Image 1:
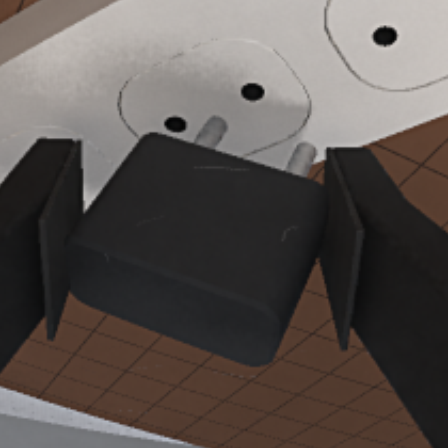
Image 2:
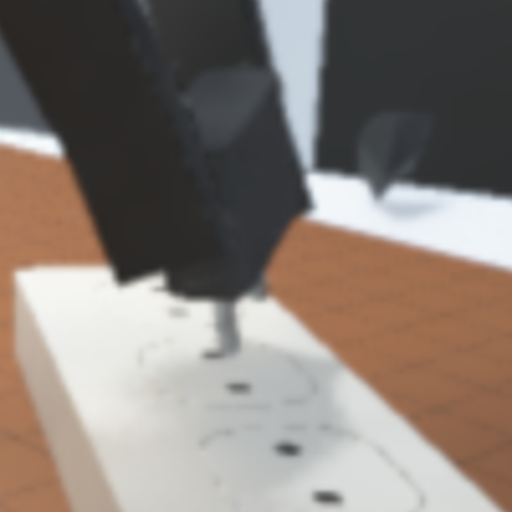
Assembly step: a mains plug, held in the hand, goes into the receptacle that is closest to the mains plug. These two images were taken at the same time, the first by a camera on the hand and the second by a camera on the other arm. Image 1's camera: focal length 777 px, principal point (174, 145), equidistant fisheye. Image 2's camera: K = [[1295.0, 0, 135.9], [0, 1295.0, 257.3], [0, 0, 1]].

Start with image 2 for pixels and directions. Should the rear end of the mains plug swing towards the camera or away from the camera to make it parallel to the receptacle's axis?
away
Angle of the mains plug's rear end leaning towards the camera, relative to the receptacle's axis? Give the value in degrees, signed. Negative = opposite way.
16
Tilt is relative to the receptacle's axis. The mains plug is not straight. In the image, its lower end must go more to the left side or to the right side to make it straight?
left
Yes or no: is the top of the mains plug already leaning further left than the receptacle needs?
yes
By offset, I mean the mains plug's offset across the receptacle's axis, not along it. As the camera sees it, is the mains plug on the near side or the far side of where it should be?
the far side
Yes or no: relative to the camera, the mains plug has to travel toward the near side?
Yes
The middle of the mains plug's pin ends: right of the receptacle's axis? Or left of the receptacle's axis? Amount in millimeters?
3.4 mm right
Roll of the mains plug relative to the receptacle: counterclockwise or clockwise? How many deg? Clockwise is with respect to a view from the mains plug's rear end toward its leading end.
34° clockwise
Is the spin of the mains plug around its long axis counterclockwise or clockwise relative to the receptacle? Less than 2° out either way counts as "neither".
clockwise
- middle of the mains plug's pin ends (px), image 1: (262, 136)
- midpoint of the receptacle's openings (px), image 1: (213, 108)
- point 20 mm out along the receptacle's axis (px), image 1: (205, 180)
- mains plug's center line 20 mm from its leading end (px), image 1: (226, 199)
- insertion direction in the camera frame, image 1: [0.11, -0.71, 0.69]
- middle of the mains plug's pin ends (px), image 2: (245, 324)
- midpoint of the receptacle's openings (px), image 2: (225, 370)
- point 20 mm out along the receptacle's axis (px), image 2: (231, 270)
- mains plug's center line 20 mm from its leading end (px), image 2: (232, 236)
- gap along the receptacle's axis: 6.6 mm
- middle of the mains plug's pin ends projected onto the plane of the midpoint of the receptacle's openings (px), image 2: (243, 355)
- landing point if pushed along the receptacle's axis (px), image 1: (263, 113)
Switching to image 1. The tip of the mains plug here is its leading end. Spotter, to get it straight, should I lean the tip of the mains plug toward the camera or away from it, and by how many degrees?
Toward the camera, 5°
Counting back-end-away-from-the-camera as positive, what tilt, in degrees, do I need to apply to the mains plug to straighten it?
5 degrees
